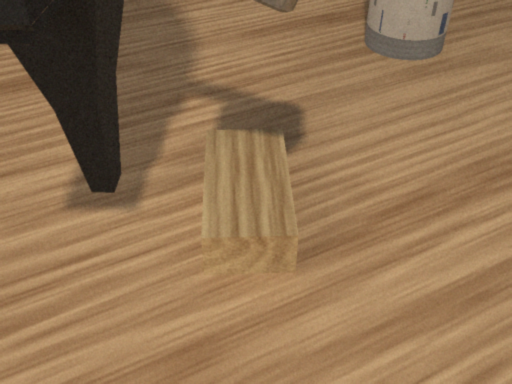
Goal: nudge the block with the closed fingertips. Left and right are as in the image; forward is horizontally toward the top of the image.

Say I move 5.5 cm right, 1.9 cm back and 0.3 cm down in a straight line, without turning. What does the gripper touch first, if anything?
The block
